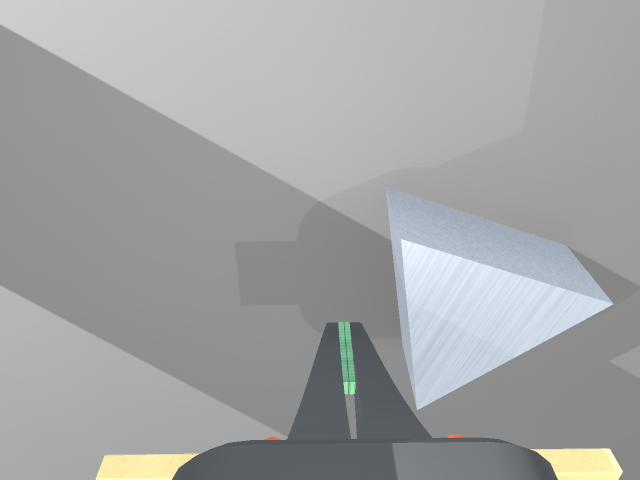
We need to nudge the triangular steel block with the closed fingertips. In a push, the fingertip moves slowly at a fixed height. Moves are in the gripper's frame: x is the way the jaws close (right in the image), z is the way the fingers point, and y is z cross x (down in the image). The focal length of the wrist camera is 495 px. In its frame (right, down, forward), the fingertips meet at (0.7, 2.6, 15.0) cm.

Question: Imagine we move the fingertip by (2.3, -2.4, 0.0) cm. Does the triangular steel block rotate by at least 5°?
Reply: Yes.

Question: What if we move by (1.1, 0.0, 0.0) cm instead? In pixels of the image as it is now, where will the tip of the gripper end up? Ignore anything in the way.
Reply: (380, 326)
